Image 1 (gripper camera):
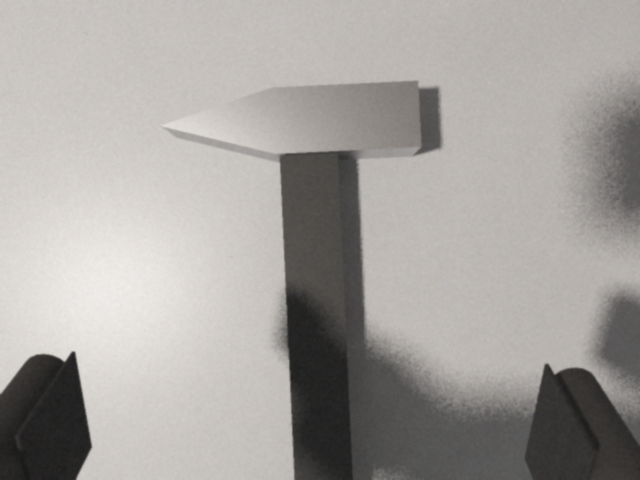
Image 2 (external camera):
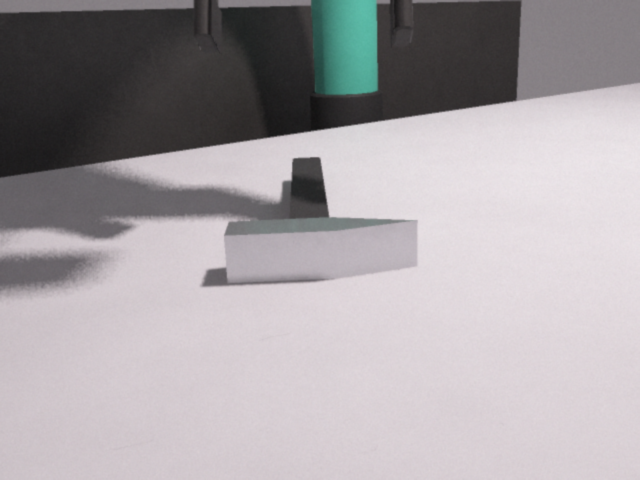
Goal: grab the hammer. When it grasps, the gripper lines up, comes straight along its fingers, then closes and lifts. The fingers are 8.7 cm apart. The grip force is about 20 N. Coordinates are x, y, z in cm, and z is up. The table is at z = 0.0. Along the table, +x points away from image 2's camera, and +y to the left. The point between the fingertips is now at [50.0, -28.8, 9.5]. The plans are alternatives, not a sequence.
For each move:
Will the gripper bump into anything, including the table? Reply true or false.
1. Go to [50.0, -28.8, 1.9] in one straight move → false
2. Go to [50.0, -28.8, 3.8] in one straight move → false
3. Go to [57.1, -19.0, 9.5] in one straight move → false
